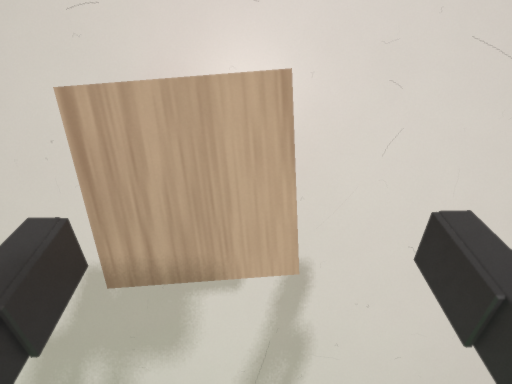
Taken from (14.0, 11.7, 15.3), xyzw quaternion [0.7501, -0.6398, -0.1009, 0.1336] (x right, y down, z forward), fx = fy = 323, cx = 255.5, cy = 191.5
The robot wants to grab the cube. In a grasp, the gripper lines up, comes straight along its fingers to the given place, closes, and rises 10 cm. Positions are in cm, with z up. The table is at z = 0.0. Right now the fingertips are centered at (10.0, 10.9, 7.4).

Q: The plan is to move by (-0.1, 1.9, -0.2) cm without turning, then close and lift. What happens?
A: The fingers miss it, and close on air.

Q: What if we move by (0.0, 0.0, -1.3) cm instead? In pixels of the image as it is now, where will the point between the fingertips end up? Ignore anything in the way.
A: (251, 219)

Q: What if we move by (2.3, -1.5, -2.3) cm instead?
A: (310, 148)

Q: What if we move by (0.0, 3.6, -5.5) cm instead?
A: (167, 167)

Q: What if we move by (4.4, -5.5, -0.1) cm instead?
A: (501, 109)

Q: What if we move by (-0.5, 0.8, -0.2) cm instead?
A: (220, 246)

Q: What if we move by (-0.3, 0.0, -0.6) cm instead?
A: (249, 240)
